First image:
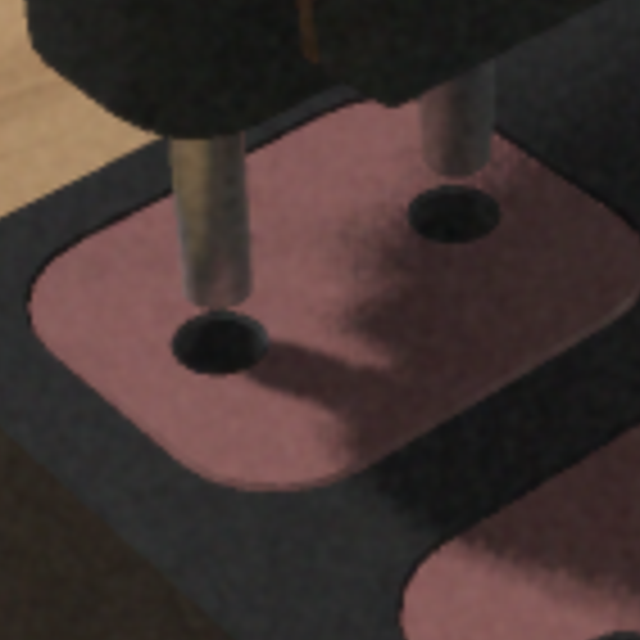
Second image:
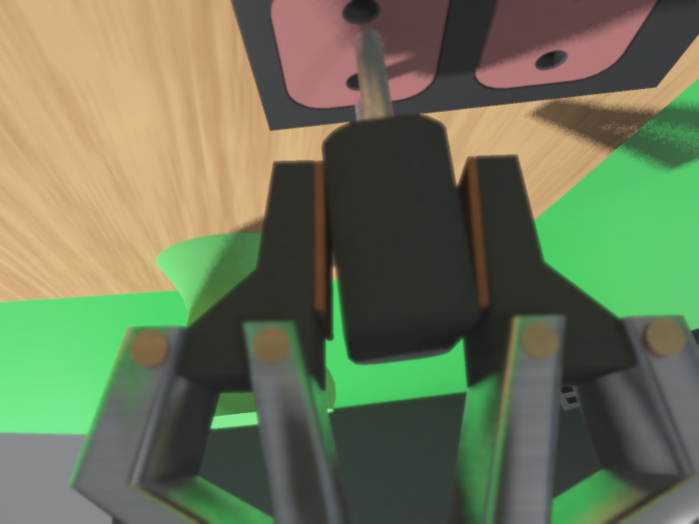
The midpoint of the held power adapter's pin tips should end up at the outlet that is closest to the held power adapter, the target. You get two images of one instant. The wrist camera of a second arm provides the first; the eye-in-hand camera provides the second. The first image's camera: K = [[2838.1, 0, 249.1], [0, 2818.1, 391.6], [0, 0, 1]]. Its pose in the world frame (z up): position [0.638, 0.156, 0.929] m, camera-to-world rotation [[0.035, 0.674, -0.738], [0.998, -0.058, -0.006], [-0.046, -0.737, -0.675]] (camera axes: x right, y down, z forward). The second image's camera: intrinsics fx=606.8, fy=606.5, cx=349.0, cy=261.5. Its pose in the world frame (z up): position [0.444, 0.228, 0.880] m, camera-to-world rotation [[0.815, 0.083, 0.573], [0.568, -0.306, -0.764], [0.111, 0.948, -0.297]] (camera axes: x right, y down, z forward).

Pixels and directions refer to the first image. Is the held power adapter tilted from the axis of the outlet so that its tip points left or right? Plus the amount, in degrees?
0 degrees
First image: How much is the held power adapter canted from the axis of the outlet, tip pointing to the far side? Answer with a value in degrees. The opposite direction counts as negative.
1
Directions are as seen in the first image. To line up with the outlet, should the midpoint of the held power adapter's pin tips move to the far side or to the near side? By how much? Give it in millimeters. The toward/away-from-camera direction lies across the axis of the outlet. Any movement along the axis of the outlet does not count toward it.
far side, 0.3 mm
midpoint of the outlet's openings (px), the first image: [339, 277]
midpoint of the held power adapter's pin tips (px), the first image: [340, 225]
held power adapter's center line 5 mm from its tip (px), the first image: [337, 162]
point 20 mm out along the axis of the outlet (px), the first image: [330, 15]
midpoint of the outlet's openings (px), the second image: [361, 49]
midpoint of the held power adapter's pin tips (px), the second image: [366, 72]
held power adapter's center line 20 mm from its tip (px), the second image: [382, 179]
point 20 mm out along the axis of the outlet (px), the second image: [375, 153]
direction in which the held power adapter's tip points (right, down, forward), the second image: [-0.12, -0.95, 0.29]
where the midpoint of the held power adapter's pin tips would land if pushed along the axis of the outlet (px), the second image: [363, 49]
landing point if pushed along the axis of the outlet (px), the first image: [341, 280]
